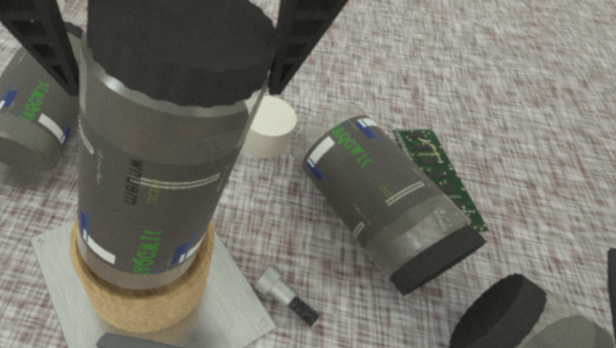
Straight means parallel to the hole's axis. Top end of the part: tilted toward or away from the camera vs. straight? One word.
away
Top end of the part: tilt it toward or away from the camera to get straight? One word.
toward
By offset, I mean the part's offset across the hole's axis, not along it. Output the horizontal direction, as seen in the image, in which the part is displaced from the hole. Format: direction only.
left
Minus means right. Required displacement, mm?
-2.0 mm
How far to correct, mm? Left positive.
-2.0 mm
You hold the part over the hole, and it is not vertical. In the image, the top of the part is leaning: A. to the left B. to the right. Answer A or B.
B
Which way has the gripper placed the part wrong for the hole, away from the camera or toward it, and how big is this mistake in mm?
Toward the camera, 5.8 mm.
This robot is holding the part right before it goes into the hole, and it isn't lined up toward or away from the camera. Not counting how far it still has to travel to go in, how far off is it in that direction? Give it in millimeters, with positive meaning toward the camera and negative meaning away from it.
+5.8 mm
